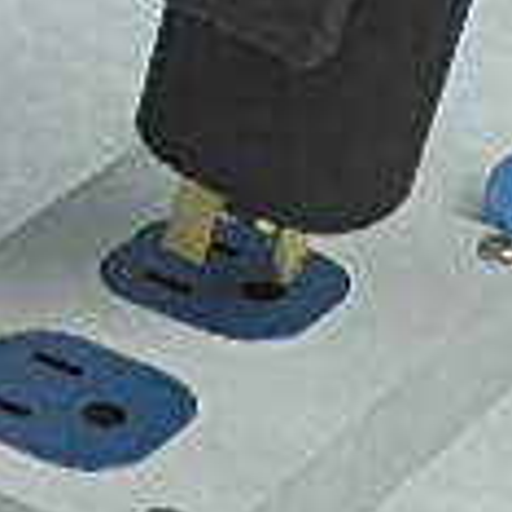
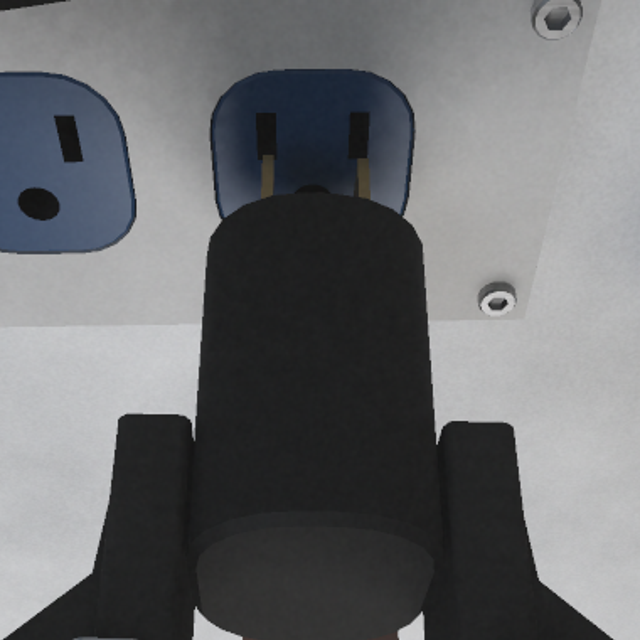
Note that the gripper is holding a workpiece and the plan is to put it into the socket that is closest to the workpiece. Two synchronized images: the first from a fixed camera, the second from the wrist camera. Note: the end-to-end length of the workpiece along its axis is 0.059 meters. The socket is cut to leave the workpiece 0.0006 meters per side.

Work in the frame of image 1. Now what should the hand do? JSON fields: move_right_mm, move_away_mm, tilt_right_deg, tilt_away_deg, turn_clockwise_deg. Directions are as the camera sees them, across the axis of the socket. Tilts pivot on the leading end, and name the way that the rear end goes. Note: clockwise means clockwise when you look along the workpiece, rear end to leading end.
{"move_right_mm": -1.9, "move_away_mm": 1.0, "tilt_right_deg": -6, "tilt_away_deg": 5, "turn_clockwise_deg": -2}
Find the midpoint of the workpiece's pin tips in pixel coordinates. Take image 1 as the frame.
(242, 254)
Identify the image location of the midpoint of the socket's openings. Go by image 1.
(224, 276)
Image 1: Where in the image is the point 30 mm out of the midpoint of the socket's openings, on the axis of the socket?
(254, 74)
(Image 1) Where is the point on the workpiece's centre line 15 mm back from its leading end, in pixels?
(269, 161)
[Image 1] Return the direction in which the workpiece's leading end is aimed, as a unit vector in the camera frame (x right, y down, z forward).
[-0.10, 0.73, 0.67]
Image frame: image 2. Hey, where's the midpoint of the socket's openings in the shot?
(312, 167)
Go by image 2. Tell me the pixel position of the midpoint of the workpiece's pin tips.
(313, 198)
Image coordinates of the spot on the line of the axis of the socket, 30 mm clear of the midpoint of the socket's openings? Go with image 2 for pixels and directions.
(319, 318)
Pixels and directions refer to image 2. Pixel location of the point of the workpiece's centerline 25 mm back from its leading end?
(313, 343)
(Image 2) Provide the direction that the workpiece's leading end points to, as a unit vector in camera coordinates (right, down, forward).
[0.00, -0.87, 0.50]
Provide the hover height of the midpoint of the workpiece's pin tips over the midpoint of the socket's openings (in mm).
4.2
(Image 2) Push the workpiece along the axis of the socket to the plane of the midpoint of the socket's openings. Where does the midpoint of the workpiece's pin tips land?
(312, 179)
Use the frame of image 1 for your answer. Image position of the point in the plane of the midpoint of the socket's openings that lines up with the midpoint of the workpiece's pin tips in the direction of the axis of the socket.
(238, 282)
